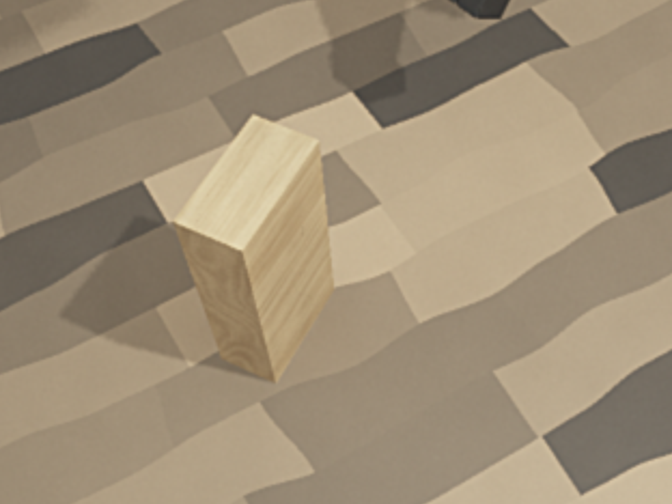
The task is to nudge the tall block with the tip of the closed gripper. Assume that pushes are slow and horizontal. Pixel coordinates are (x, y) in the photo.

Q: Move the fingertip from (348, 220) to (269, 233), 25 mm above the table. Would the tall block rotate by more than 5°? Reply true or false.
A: true
